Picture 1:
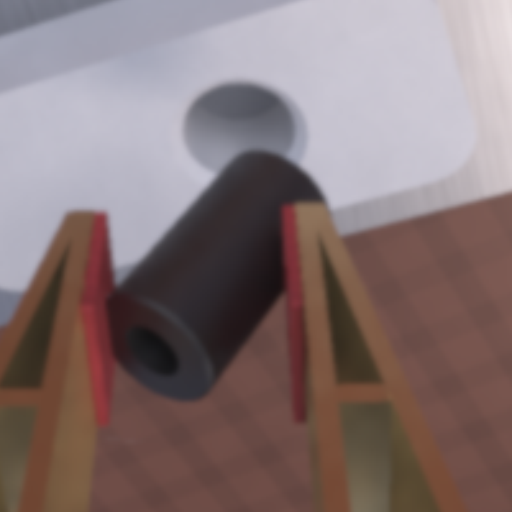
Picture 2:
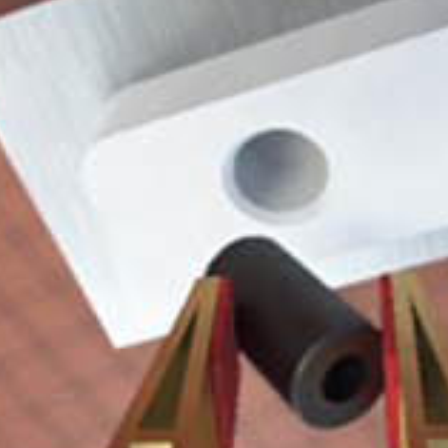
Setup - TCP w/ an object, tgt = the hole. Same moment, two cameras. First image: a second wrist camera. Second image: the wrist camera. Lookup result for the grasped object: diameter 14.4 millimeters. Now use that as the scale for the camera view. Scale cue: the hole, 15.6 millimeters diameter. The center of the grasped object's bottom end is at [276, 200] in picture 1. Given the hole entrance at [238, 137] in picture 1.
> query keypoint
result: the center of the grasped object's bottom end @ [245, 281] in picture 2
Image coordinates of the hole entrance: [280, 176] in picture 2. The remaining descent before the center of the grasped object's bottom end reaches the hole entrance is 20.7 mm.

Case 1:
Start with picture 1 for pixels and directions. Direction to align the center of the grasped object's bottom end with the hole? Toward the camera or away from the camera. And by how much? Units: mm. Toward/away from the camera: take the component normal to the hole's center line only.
Away, 4.6 mm

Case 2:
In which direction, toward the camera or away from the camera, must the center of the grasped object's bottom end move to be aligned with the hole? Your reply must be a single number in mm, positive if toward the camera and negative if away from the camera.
-4.6

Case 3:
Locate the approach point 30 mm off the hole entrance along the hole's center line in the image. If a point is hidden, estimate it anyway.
[242, 282]

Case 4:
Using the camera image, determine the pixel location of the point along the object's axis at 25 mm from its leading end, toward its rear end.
[161, 339]

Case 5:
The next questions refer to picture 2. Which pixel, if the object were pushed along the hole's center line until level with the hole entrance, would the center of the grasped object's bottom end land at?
[254, 202]

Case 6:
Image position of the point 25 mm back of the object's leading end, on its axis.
[337, 371]

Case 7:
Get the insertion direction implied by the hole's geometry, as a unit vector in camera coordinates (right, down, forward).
[0.06, -0.47, 0.88]

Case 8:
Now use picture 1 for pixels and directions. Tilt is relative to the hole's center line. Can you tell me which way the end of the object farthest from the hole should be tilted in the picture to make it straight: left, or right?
Right

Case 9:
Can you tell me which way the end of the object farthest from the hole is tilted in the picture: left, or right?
Left

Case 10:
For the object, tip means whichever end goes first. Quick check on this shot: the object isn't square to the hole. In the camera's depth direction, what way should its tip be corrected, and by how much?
Away from the camera, 5°

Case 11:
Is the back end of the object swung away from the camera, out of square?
Yes

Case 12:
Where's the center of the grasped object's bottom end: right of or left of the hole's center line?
Right

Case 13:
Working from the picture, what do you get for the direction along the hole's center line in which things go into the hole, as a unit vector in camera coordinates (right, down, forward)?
[0.06, -0.47, 0.88]

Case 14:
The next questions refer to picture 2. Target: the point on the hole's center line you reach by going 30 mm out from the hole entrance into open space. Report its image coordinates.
[271, 294]

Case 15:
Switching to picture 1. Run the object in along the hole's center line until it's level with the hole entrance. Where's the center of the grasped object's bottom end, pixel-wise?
[270, 107]
